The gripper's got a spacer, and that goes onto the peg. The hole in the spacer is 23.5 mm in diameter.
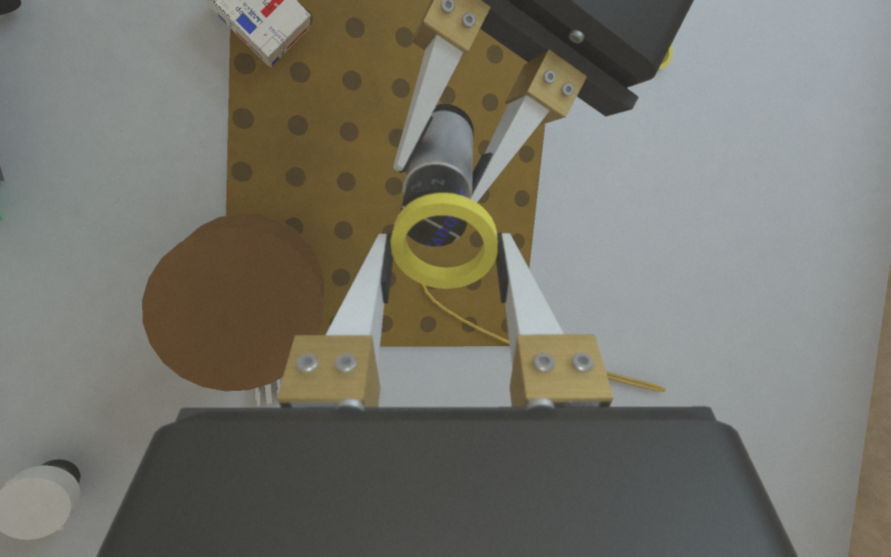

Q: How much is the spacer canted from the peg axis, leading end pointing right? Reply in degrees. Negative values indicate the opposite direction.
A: 0
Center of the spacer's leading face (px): [444, 237]
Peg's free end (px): [433, 219]
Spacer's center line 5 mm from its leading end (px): [443, 247]
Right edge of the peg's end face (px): [467, 223]
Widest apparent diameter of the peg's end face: 68 px
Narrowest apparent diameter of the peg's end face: 56 px
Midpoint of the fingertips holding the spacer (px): [444, 243]
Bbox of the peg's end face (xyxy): [399, 190, 467, 246]
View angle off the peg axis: 35°
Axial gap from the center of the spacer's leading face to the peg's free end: 8.6 mm
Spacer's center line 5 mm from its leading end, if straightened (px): [443, 247]
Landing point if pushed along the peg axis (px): [446, 221]
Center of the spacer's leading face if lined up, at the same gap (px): [431, 236]
